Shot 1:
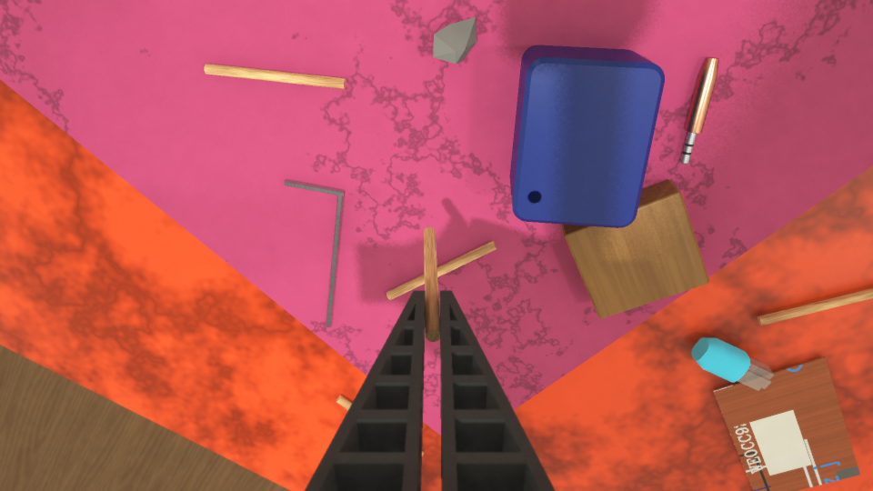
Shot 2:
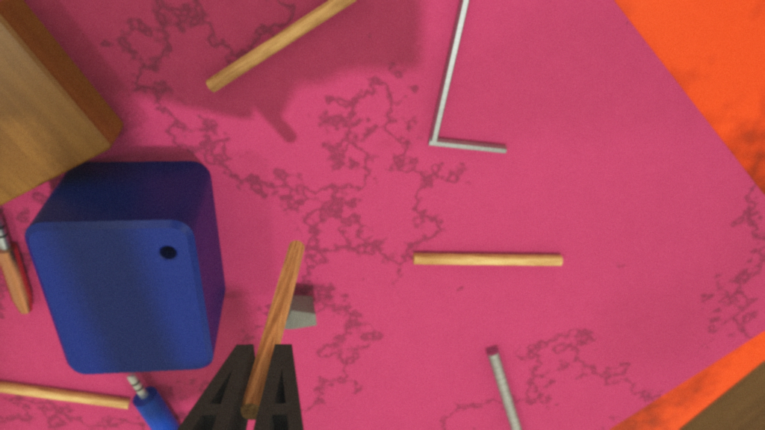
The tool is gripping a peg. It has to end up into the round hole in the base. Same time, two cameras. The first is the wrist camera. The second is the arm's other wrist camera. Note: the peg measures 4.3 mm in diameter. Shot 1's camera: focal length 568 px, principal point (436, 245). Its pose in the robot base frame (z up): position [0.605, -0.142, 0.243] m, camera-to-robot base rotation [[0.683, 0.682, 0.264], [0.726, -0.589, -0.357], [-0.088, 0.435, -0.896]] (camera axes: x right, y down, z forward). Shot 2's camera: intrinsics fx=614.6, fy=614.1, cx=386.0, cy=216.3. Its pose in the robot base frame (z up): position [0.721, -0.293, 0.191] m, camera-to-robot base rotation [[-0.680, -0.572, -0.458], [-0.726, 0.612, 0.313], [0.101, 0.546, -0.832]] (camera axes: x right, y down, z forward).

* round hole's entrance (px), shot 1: (534, 197)
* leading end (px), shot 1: (429, 232)
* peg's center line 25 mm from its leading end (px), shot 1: (430, 268)
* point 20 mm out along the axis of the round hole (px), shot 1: (538, 218)
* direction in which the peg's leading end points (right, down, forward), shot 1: [-0.03, -0.51, 0.86]
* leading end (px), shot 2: (296, 247)
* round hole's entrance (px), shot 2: (167, 253)
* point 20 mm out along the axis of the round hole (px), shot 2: (153, 297)
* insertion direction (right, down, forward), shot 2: [-0.10, -0.55, 0.83]
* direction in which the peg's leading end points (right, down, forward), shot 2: [0.01, -0.48, 0.88]
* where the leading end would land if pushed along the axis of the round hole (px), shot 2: (297, 219)
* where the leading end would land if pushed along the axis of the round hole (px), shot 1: (432, 217)
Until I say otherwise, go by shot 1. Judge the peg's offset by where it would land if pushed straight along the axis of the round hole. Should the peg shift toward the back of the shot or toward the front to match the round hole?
Toward the front
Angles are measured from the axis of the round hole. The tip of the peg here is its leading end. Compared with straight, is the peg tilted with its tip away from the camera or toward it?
It's tilted with its tip toward the camera.
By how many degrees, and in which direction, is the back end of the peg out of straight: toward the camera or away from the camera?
5°, away from the camera
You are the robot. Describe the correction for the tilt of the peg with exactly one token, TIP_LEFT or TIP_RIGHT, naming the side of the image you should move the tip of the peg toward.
TIP_RIGHT
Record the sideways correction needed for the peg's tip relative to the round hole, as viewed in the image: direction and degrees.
Right, 7°
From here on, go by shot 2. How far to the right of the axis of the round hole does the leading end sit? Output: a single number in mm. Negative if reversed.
34.8
